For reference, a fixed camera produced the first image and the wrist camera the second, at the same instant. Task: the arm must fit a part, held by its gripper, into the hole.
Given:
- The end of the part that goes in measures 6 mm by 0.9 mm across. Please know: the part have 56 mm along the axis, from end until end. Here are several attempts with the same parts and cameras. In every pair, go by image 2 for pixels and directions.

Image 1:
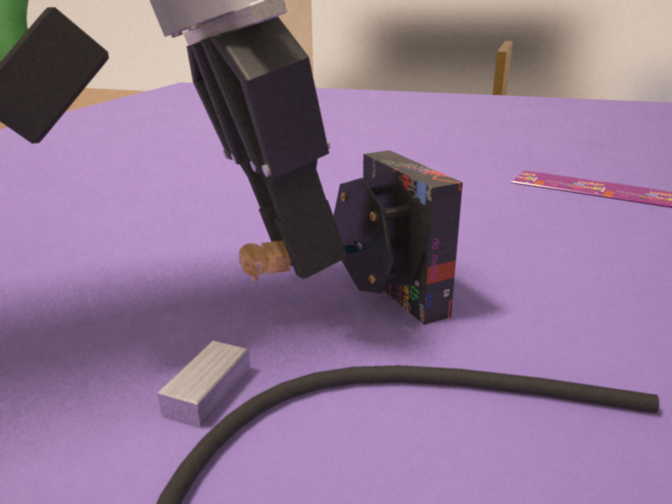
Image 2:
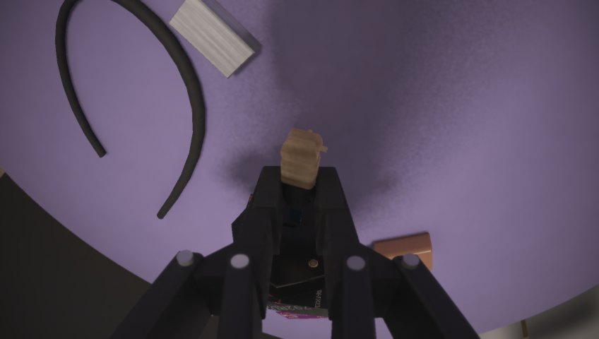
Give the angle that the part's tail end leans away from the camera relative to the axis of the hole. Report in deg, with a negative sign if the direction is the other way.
-4.8
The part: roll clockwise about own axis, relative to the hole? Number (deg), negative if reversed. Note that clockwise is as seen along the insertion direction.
8.4
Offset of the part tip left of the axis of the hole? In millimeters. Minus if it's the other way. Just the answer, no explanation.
-2.5
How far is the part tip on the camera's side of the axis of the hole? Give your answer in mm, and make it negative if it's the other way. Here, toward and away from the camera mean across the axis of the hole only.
-2.2
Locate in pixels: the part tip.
[294, 221]

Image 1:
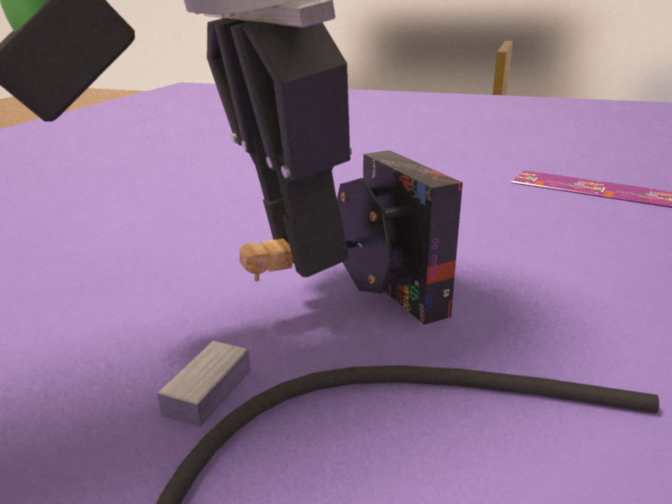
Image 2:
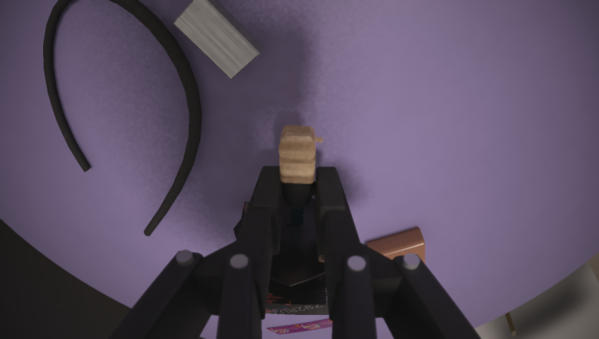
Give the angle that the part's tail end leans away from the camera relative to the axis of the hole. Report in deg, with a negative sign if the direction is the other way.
-4.7
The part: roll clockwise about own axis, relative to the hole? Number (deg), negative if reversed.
2.5
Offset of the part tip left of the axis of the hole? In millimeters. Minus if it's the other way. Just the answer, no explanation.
-2.1
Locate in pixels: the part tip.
[297, 223]

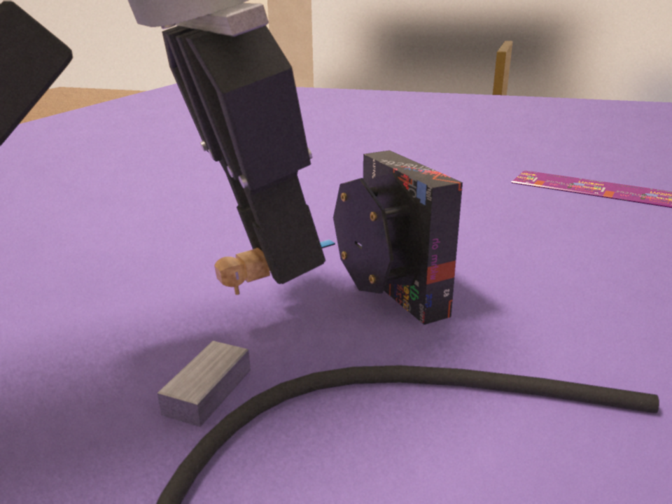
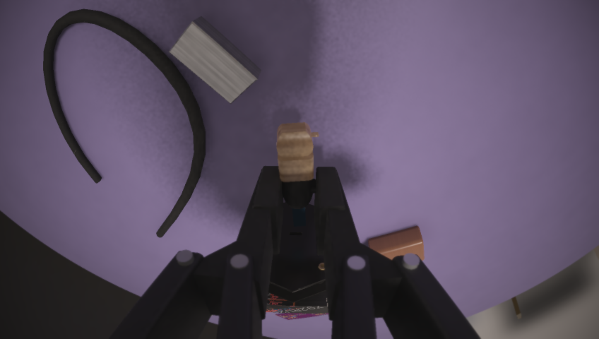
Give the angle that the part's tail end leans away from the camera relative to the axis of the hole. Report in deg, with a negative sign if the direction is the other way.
3.1
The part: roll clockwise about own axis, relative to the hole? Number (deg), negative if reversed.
-4.1
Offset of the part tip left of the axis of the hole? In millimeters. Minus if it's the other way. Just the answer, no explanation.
-2.1
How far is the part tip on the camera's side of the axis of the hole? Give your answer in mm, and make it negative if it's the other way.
3.2
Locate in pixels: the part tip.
[299, 225]
